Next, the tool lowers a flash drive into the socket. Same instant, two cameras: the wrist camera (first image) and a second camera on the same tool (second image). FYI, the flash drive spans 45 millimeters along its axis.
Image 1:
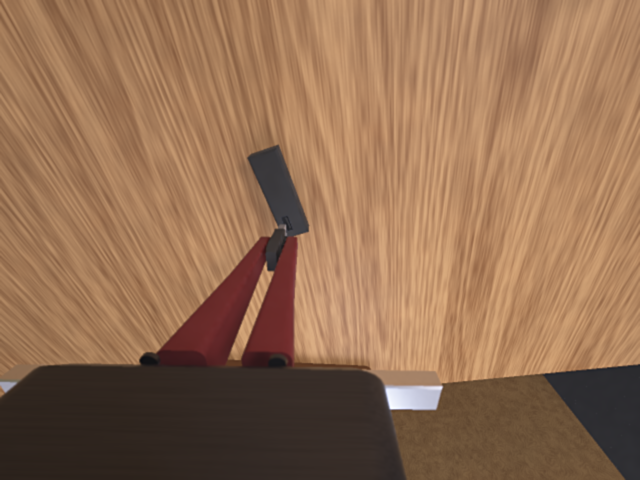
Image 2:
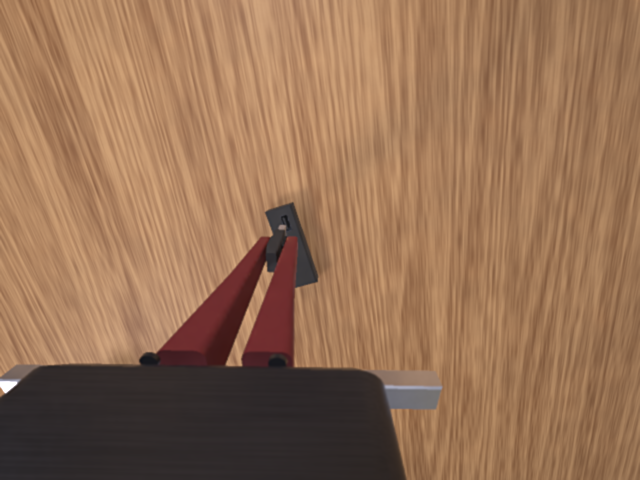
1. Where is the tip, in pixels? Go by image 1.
(283, 232)
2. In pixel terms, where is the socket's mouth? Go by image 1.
(287, 223)
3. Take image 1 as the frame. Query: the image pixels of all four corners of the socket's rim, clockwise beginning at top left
(281, 217), (287, 215), (293, 229), (287, 231)
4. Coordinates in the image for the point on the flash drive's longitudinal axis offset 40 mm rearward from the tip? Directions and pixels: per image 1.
(273, 257)
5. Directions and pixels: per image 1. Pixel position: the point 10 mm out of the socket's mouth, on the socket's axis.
(285, 229)
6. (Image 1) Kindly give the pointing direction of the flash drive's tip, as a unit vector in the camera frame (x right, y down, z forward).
[0.01, -0.39, 0.92]
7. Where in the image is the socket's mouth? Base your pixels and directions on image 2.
(286, 223)
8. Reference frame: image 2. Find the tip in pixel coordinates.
(283, 232)
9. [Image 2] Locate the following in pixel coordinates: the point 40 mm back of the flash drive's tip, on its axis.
(273, 258)
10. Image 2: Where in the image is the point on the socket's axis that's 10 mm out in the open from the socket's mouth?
(283, 226)
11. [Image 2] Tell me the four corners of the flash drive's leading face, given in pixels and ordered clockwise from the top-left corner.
(279, 225), (285, 225), (286, 240), (280, 240)
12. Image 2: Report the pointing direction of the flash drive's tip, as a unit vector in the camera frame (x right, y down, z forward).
[0.01, -0.39, 0.92]
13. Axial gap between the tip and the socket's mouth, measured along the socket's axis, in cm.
1.92 cm
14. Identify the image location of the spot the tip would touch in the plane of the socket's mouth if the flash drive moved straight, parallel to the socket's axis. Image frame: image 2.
(287, 226)
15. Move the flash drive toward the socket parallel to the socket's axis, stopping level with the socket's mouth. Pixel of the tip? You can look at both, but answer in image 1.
(285, 220)
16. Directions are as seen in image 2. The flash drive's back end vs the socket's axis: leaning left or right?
right
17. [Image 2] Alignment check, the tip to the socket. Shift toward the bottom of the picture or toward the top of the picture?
up
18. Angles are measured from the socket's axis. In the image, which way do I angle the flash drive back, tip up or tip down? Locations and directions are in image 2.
Tip down
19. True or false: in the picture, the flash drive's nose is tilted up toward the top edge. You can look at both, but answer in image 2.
True
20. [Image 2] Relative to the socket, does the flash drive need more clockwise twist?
No.
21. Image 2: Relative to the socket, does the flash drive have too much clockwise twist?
Yes.
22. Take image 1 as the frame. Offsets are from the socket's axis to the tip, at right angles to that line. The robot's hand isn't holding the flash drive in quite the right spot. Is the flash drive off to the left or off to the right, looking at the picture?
It's off to the left.
